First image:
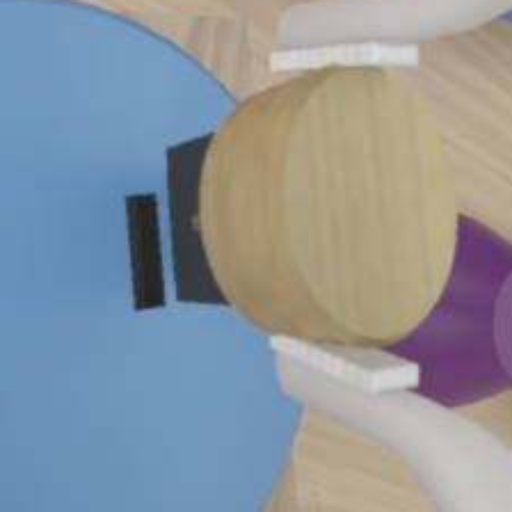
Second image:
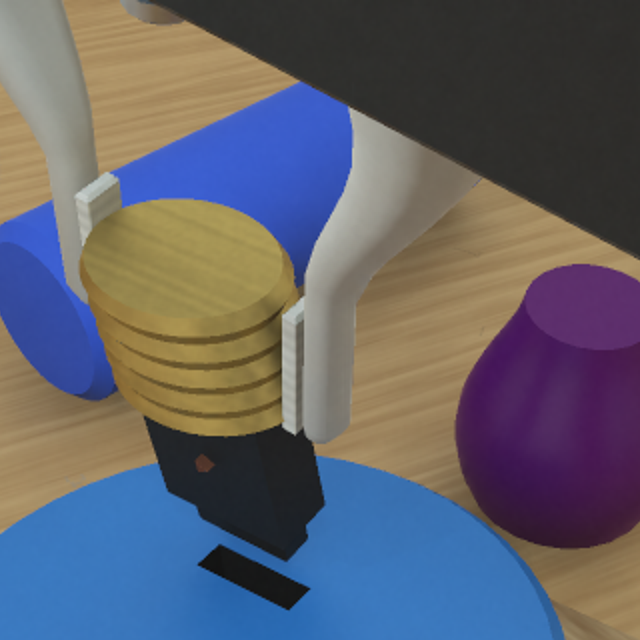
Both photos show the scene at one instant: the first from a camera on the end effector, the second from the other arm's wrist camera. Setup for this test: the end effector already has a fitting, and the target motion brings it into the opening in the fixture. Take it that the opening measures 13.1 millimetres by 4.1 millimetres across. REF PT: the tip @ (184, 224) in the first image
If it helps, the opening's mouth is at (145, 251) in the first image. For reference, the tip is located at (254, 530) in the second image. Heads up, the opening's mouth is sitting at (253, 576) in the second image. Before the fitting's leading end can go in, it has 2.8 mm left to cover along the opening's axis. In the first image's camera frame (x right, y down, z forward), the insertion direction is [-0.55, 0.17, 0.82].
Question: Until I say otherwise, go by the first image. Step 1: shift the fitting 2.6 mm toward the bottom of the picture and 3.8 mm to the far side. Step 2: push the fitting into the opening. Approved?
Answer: No. That move goes the wrong way. Swing the fitting's rear end 7° to the far side, pivoting on its tip. Move the fitting 2.6 mm toward the bottom of the picture and 3.8 mm to the near side. Then slide it straight in.

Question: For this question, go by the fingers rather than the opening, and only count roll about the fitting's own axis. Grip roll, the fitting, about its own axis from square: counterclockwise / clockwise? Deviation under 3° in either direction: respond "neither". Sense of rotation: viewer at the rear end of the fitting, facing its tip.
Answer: neither

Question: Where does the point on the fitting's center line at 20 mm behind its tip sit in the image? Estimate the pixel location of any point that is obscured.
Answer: (261, 214)

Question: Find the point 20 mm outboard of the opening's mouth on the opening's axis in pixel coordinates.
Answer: (238, 243)

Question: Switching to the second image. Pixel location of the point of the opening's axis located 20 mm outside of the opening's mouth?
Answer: (235, 439)

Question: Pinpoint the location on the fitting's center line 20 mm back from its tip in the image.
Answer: (221, 404)

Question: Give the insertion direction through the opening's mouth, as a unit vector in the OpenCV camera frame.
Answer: [0.01, 0.70, 0.71]

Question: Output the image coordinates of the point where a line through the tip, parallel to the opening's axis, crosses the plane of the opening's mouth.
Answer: (256, 547)

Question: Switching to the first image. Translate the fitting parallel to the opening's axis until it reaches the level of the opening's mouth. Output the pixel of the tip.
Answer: (173, 225)

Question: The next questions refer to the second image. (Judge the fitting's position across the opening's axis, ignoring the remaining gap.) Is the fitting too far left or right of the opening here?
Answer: right

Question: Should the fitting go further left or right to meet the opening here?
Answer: left
